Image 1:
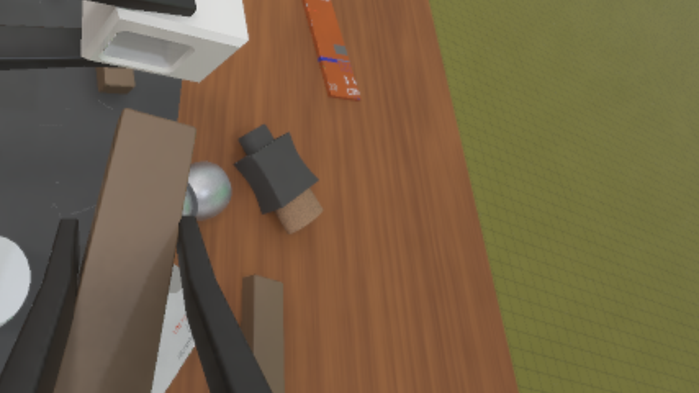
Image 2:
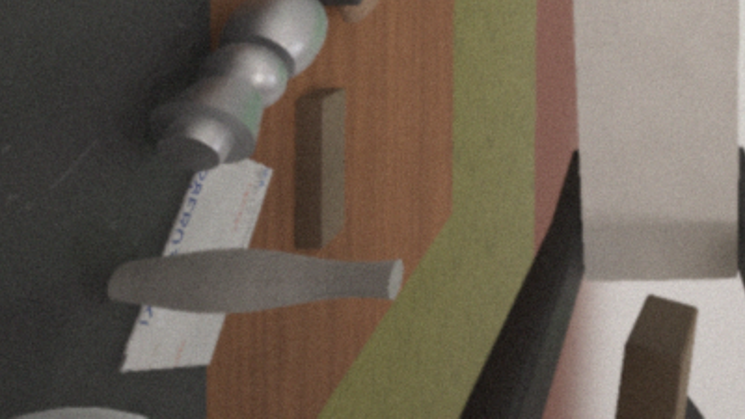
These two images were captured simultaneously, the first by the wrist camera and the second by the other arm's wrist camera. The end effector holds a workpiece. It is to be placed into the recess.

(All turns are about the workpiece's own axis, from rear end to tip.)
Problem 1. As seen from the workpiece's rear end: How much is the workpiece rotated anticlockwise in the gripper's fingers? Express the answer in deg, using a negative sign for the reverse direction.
-9.5

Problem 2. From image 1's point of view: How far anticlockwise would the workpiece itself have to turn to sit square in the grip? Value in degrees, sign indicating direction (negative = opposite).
+9.5
